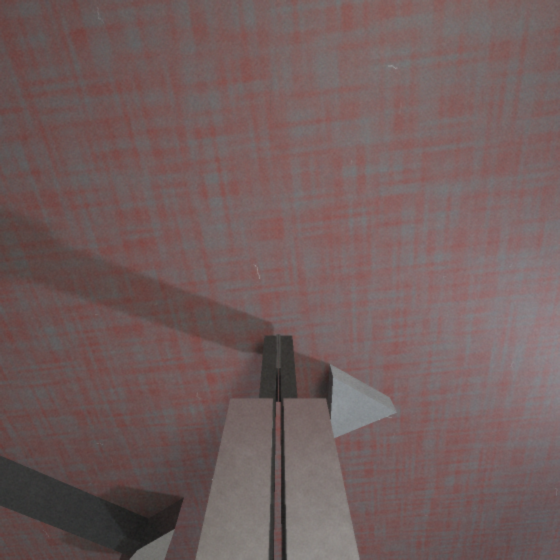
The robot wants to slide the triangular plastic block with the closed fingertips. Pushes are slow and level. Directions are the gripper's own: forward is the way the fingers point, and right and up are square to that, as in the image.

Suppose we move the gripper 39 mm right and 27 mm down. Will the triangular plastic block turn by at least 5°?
Yes

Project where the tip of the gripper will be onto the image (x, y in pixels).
(341, 387)
